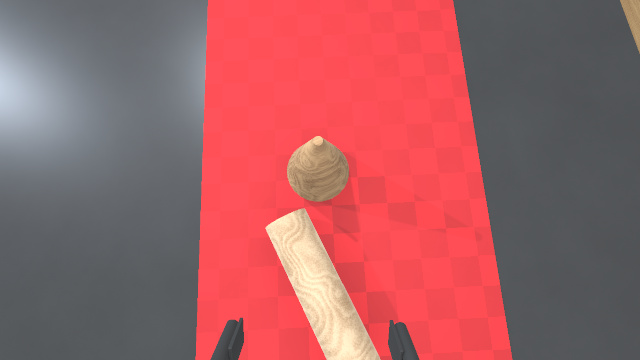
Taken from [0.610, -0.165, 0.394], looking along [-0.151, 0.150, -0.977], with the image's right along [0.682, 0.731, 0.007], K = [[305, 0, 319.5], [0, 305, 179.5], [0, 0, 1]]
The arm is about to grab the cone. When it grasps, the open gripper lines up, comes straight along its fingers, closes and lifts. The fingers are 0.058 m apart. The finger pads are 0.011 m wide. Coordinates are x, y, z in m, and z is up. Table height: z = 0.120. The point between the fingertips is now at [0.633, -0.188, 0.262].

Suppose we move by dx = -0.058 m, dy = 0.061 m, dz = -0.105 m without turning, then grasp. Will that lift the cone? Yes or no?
No
